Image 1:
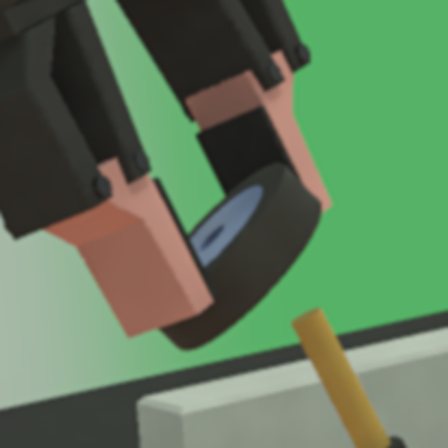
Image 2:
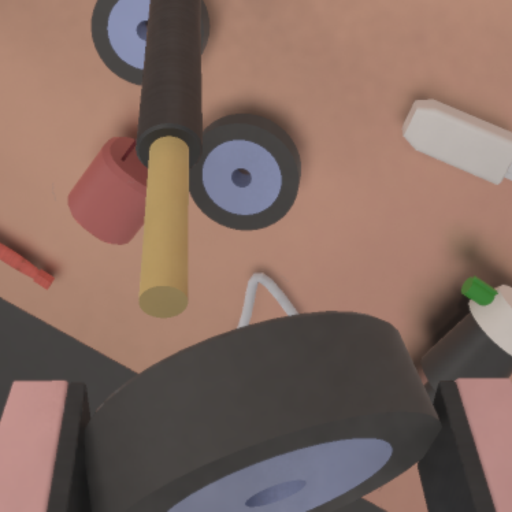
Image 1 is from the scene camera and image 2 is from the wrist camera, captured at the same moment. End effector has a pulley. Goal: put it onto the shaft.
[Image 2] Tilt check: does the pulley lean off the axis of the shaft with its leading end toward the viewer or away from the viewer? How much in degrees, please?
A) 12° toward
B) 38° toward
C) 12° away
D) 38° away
A

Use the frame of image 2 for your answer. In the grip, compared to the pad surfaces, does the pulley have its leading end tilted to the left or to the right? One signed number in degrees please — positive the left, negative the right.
15

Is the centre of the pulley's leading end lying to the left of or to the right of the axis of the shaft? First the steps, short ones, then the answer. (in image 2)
Leading end at [246, 393], shaft at [163, 302]
Gap along the axis ≈ 15.4 mm
Pushed straight on, it lands at [240, 299]
Its miss has a component of 77.0 px to the right
Scale that way ≈ 6.41 px/mm
Offset = 77.0 / 6.41 = 12.0 mm
Answer: right

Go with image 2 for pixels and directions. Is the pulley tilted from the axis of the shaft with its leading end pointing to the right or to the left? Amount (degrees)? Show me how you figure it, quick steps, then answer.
Leading end at [246, 393]
10 mm back along its center line: [269, 472]
If it were straight, that would be at [251, 468]
The difference has a component of 19.3 px to the right
At about 7.8 px/mm, that's 19.3 / 7.8 = 2.5 mm
Its back end leans asin(2.5 / 10) = 14° that way, so its leading end points to the left
Answer: left, 14°
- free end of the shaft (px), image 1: [305, 315]
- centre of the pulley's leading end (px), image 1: [251, 276]
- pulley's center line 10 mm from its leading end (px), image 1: [219, 246]
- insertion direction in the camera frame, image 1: [0.46, 0.88, 0.07]
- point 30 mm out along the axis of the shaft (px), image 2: [155, 510]
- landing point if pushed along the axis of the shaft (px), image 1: [283, 337]
